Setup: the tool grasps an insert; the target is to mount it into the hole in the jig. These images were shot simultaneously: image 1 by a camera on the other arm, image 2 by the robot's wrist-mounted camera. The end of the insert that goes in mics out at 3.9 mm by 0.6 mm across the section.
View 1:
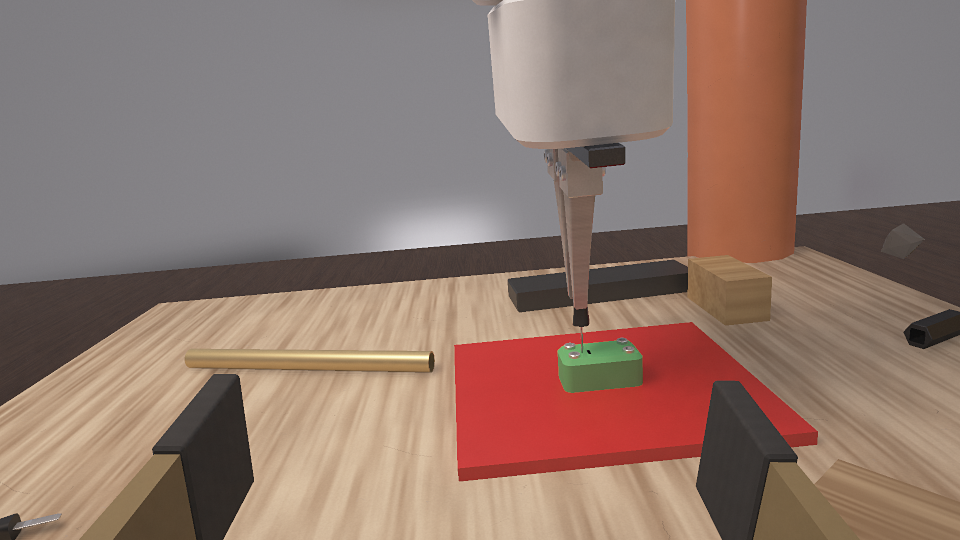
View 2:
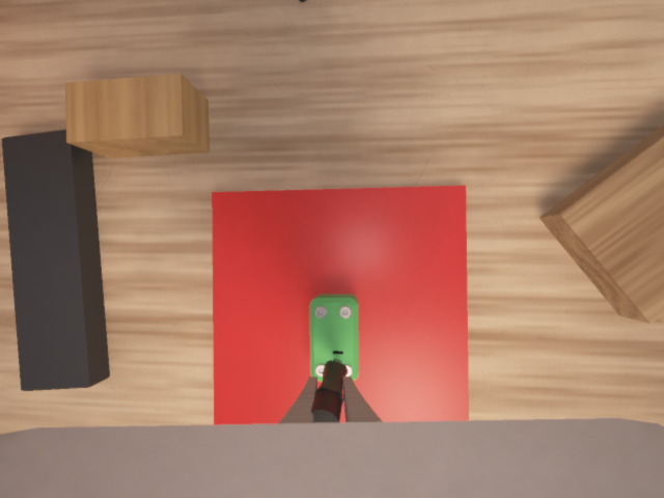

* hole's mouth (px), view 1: (588, 352)
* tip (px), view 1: (582, 352)
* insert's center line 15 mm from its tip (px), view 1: (581, 319)
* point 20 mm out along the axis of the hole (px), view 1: (587, 308)
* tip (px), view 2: (337, 359)
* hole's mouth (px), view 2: (337, 352)
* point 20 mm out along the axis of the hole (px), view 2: (333, 368)
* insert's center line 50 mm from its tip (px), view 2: (324, 417)
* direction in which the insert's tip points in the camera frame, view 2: [0.09, 0.00, 1.00]
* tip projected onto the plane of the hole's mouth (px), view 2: (337, 359)
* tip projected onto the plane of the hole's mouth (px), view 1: (582, 352)

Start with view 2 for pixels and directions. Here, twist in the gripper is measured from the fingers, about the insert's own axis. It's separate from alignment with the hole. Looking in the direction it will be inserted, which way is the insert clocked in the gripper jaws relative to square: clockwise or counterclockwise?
Clockwise

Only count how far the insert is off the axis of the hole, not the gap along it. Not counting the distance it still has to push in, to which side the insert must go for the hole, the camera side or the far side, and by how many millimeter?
To the camera side, 3 mm.

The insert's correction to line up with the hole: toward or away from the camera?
Toward

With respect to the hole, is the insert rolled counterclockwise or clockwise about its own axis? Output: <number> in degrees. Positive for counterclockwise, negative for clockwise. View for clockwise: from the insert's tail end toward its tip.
-17

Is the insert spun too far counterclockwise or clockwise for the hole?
Clockwise
